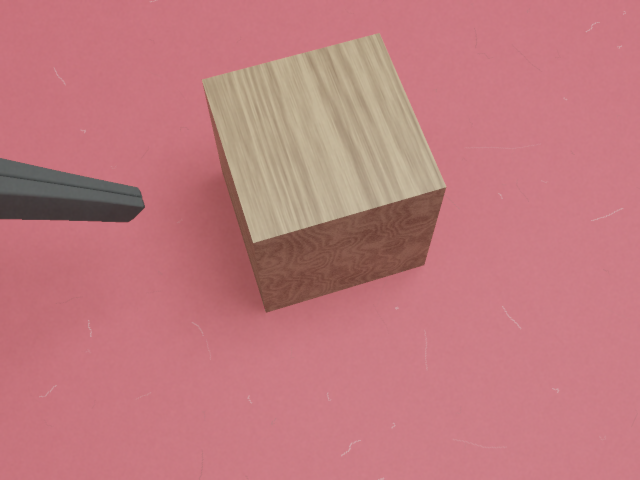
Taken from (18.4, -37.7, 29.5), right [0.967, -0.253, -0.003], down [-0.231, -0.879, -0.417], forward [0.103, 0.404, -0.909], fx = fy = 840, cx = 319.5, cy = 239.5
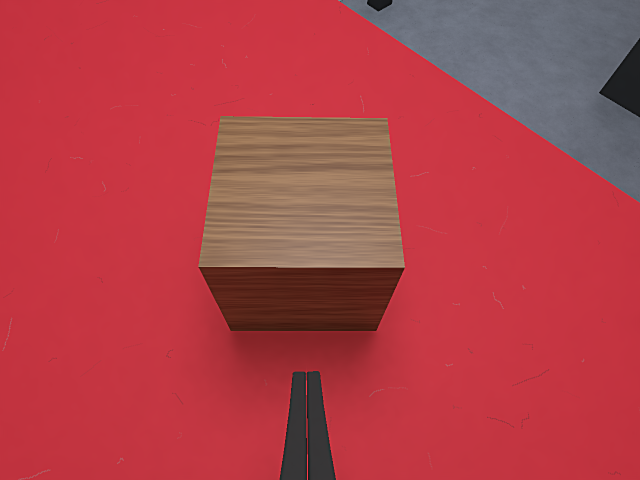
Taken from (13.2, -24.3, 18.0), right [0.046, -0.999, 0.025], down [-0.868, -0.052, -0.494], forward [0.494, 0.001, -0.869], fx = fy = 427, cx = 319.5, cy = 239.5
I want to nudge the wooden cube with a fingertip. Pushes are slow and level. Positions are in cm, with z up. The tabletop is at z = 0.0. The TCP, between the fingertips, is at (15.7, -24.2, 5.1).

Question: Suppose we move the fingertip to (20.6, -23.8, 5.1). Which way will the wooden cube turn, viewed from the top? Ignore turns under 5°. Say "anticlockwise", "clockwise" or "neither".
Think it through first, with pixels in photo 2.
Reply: The push goes from (306, 383) to (303, 238).
In photo 2, it goes mostly up.
The center of mass is at (304, 231). Projected to the push's height, it's at (303, 203).
The push's line passes through the center of mass.
Pushing up, through the center of mass, slides it with almost no turn.
Answer: neither

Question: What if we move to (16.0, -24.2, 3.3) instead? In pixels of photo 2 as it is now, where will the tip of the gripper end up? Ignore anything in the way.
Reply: (307, 386)

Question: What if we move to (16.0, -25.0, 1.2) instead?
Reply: (329, 398)

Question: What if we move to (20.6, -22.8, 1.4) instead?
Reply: (282, 281)

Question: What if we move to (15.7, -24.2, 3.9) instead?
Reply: (306, 391)
